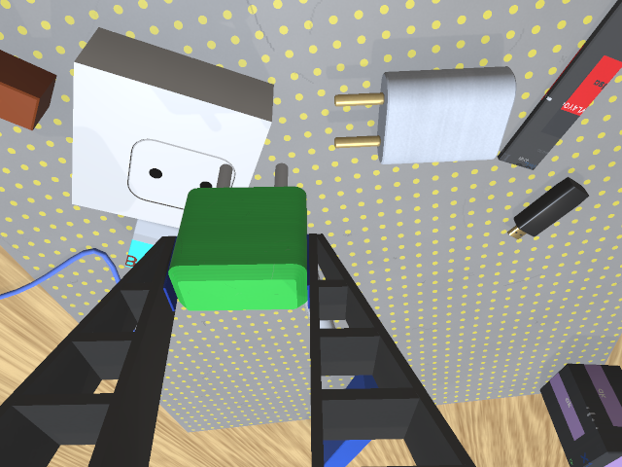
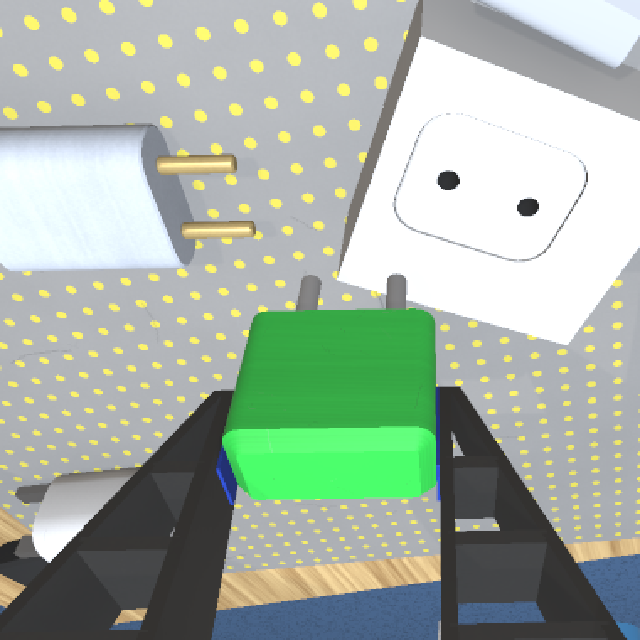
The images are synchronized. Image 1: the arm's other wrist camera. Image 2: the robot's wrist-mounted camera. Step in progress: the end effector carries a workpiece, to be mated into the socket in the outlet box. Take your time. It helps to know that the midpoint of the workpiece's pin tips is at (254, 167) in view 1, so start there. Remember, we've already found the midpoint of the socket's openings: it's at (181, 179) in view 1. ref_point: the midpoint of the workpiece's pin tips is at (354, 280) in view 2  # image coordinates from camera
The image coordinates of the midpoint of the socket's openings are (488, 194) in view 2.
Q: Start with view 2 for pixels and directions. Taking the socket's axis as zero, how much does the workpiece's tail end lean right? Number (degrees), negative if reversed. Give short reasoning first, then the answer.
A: Tip at (354, 280)
50 mm back along its center line: (333, 462)
If it were straight, that would be at (329, 466)
The difference has a component of 4.8 px right
At about 5.72 px/mm, that's 4.8 / 5.72 = 0.8 mm
Its tail end leans asin(0.8 / 50) = 1° that way, so its tip points left
Final answer: 1
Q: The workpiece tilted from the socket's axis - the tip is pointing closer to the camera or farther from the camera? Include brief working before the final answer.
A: If it were straight, the workpiece would be seen about 41° from end-on
It's seen about 39° from end-on
Its tail end leans 41 - 39 = 2° closer to the camera, so its tip points farther from the camera
Final answer: farther
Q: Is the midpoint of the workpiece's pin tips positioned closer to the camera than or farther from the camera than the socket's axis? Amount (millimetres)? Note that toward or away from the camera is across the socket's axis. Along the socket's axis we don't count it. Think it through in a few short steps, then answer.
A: View 2: tip at (354, 280), socket at (488, 194)
View 1: tip at (254, 167), socket at (181, 179)
Let g be the gap along the axis, d the offset away from view 2's camera, and s the offset to the right in view 2
s ≈ -28.9 mm
In view 2 it looks 16.1 mm out along the axis: 0.56 g + 0.82 d + 0.13 s = 16.1
In view 1 it looks -10.6 mm out along the axis: 0.66 g - 0.71 d + 0.24 s = -10.6
Solving: g = 11.8 mm, d = 16.1 mm
Final answer: 16.1 mm farther
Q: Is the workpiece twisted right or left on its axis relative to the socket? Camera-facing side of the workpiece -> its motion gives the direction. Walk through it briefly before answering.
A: Across its tip, its midline runs from (302, 281) to (406, 279)
Matched to the socket, that would run from (303, 265) to (403, 294)
So it's rolled about 21° left
Final answer: left
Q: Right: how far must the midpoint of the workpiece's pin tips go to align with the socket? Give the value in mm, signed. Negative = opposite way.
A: 28.9
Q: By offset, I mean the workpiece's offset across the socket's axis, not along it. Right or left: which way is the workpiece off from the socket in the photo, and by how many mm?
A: Left, 28.9 mm
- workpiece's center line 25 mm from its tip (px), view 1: (248, 219)
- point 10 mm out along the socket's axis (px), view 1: (176, 197)
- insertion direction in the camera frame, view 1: [-0.03, -0.71, 0.70]
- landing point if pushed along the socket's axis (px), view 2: (358, 246)
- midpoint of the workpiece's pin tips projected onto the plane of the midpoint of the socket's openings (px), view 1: (255, 147)
